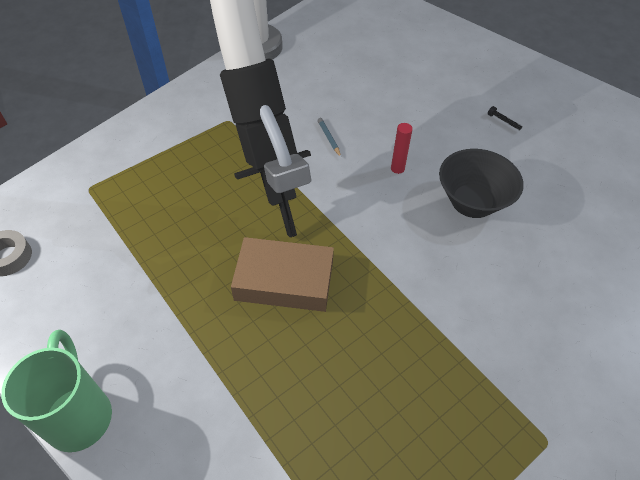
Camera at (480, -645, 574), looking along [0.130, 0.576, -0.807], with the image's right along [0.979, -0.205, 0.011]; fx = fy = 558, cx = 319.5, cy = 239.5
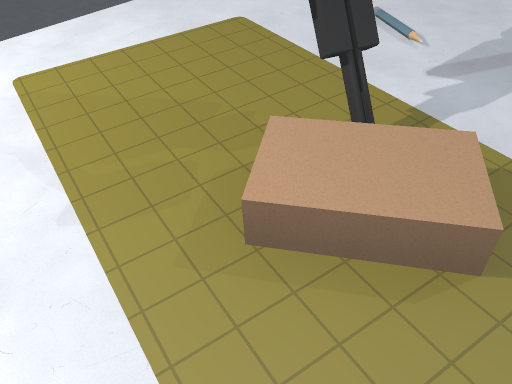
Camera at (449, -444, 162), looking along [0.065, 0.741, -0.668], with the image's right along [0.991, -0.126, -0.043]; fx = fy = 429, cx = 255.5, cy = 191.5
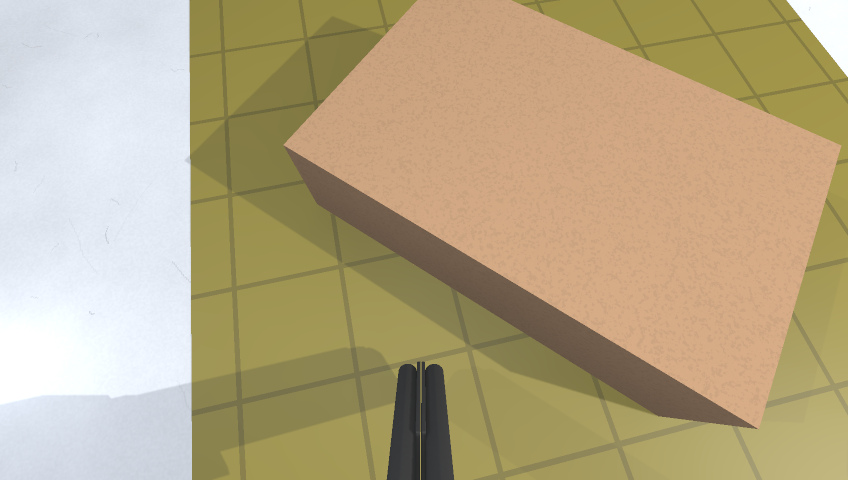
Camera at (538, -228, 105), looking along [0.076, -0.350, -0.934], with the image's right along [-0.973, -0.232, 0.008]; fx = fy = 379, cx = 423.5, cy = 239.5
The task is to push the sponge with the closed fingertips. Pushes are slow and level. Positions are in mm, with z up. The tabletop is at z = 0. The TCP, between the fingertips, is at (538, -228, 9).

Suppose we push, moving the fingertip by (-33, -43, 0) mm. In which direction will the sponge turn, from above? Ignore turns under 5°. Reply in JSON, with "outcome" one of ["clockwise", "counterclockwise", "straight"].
{"outcome": "counterclockwise"}

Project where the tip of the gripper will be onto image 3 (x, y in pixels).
(578, 250)

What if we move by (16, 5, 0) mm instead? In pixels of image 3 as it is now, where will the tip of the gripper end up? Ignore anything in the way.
(350, 388)

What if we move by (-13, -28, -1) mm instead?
(492, 286)
